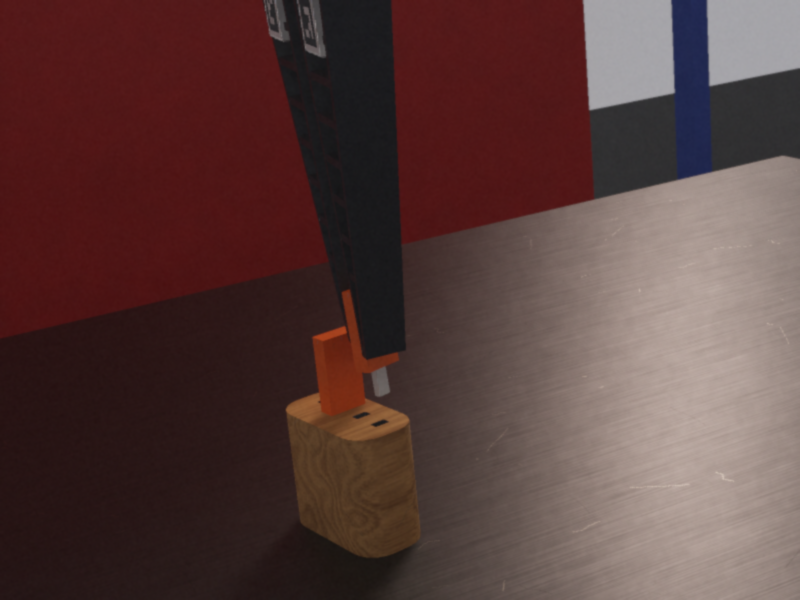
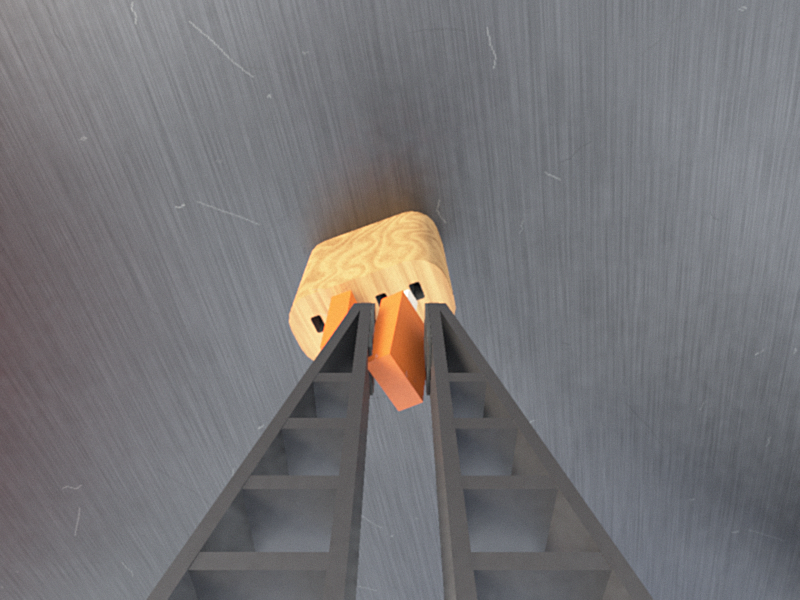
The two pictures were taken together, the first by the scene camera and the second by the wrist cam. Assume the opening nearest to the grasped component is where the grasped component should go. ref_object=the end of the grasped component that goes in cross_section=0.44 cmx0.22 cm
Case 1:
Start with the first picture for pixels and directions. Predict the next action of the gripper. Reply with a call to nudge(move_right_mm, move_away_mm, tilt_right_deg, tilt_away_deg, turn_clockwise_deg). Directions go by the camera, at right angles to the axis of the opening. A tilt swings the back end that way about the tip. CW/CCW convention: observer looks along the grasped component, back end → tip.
nudge(-1.8, -2.6, 4, -6, 10)
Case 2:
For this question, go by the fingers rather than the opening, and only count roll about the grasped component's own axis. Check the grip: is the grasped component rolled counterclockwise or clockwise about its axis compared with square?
Counterclockwise
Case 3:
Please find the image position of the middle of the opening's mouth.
(379, 423)
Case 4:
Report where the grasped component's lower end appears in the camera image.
(382, 394)
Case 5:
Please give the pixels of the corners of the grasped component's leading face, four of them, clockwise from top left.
(375, 396), (385, 391), (390, 392), (380, 396)
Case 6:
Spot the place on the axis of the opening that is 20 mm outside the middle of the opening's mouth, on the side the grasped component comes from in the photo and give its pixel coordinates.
(372, 359)
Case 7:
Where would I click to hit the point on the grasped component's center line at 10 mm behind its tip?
(377, 361)
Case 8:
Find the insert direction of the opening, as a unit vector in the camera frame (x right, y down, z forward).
[0.09, 0.95, 0.31]
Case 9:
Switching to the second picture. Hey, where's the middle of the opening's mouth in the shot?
(416, 291)
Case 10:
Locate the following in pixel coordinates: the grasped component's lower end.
(409, 297)
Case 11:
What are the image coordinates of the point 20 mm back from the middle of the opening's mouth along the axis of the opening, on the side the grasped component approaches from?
(420, 331)
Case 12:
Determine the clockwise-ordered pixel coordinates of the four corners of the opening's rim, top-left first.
(408, 284), (418, 281), (425, 297), (415, 300)
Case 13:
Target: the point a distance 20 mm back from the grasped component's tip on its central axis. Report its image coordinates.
(401, 344)
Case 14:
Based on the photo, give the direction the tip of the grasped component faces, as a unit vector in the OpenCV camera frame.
[0.10, -0.50, 0.86]
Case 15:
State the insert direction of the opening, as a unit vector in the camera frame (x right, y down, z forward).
[-0.01, -0.47, 0.88]
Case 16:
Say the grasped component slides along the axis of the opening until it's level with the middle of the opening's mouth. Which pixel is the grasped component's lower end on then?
(408, 283)
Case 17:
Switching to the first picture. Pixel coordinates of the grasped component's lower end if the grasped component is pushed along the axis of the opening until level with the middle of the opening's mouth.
(385, 419)
